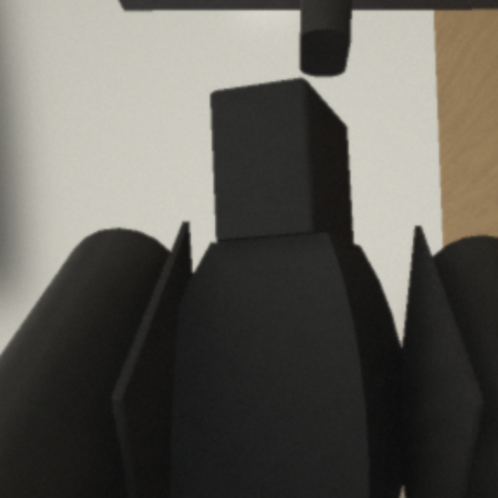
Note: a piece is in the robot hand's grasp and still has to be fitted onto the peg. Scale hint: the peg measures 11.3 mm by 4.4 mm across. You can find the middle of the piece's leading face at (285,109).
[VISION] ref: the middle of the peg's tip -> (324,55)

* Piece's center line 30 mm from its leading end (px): (301,443)
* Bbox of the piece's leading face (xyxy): [207, 75, 348, 135]
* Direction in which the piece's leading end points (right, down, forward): [-0.05, -1.00, 0.08]
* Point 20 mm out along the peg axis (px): (320,277)
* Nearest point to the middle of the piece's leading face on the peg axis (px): (323,105)
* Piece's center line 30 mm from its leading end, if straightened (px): (277,443)
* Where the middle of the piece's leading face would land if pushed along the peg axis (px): (286,60)
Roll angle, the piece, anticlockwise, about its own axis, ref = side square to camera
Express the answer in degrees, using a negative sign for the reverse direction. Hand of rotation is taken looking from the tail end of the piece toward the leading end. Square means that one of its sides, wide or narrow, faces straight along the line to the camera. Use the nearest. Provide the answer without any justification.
17
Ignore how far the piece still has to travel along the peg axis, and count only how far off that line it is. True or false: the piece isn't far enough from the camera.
False
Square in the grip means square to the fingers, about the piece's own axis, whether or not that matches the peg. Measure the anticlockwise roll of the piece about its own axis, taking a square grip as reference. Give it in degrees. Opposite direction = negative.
17
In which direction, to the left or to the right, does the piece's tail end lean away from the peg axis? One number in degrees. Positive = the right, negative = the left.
4
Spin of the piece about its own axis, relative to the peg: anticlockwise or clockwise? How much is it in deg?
Anticlockwise, 17 deg
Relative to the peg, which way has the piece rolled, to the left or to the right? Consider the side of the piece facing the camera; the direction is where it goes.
Left
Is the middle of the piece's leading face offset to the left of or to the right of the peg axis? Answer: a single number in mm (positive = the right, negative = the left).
-3.4
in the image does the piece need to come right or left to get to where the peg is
right
